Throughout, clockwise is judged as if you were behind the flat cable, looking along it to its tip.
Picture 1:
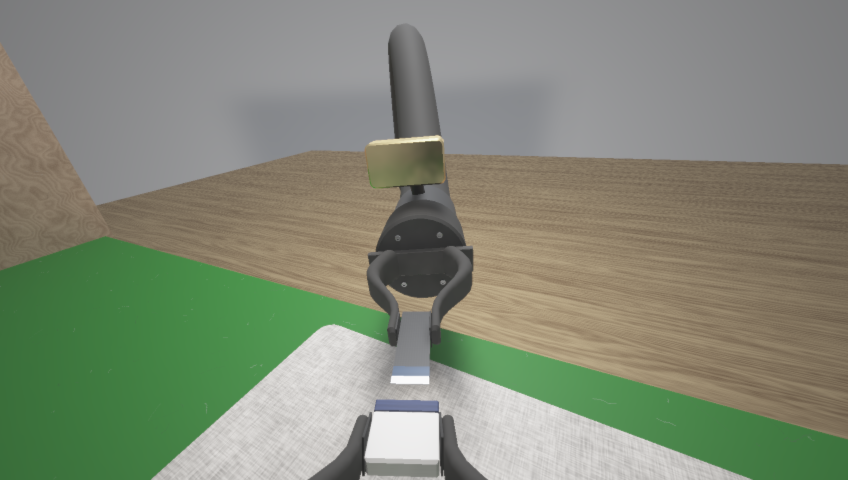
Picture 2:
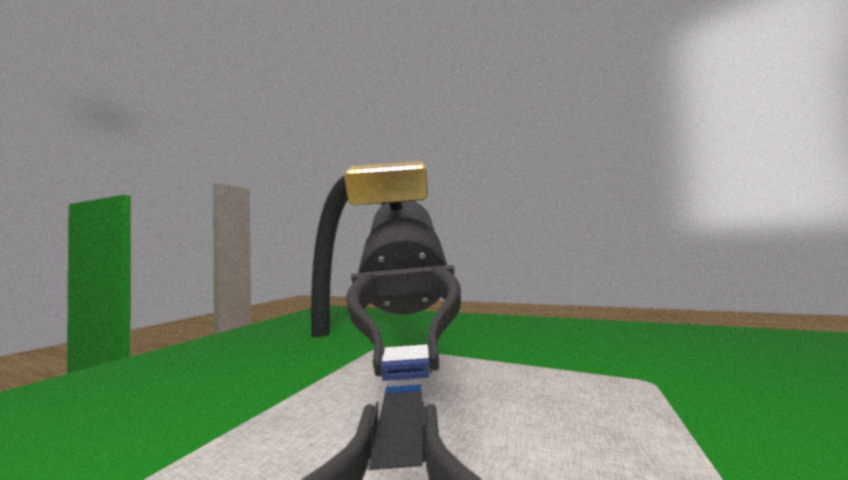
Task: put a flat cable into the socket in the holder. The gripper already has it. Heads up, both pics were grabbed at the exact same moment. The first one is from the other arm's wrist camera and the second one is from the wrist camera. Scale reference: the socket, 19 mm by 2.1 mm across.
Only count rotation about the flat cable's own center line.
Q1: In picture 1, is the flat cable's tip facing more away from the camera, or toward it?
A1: toward
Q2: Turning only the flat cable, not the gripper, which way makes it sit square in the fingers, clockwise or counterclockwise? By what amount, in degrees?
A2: clockwise, 4°
